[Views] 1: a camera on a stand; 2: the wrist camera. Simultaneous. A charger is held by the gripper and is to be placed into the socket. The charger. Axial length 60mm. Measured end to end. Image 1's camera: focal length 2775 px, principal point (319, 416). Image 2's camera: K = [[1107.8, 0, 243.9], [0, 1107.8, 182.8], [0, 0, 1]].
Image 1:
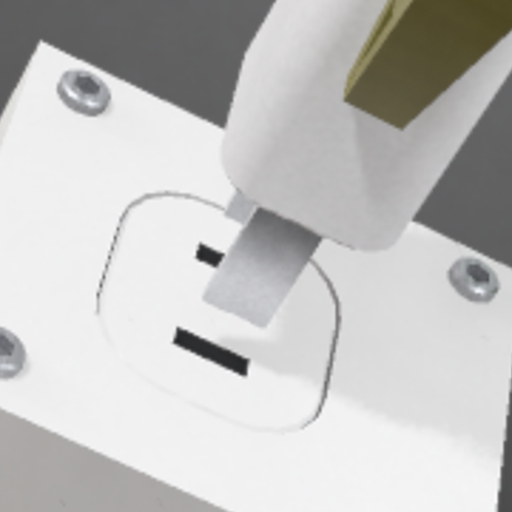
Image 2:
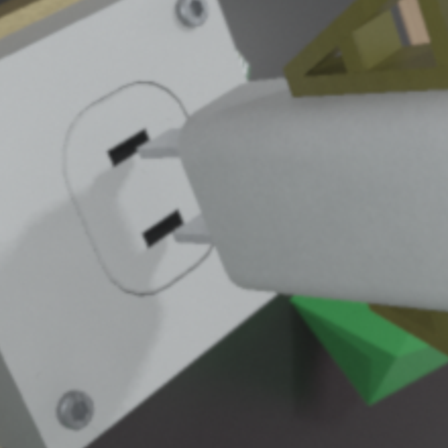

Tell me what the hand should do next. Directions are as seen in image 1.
It's lined up and straight, so slide it straight in.
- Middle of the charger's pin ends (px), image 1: (243, 269)
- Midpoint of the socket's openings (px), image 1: (222, 308)
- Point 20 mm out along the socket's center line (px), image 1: (318, 155)
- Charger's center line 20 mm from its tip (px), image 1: (341, 110)
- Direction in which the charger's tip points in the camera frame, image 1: [-0.44, 0.65, 0.62]
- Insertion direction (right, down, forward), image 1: [-0.44, 0.65, 0.62]
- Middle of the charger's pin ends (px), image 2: (171, 185)
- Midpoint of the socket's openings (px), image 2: (146, 188)
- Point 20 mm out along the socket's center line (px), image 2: (241, 189)
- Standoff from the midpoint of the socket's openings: 5.4 mm
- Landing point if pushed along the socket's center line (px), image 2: (147, 185)
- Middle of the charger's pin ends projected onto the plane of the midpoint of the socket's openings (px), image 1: (218, 308)
